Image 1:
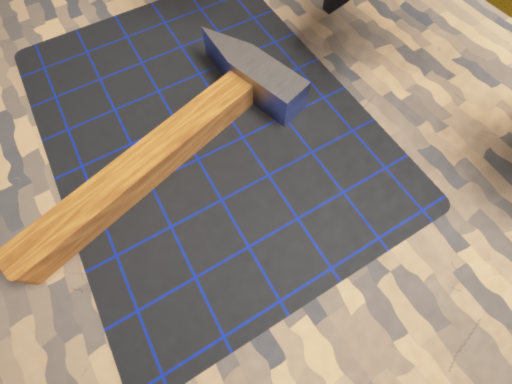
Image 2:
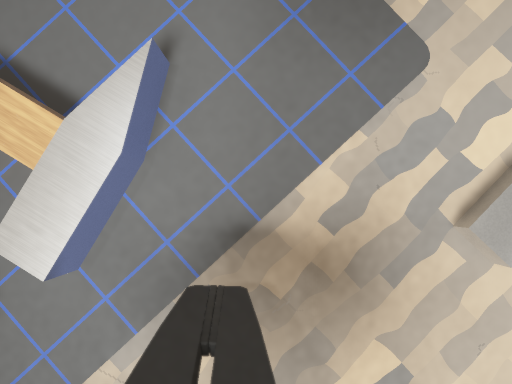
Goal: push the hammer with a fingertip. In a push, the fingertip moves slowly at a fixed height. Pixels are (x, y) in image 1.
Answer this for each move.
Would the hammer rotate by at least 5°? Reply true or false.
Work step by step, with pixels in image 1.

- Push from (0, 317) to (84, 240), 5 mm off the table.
Center of mass: (245, 86)
Looking along the push, its line passes 1 mm left of the center of mass.
That leaves almost no lever to turn it.
Answer: false
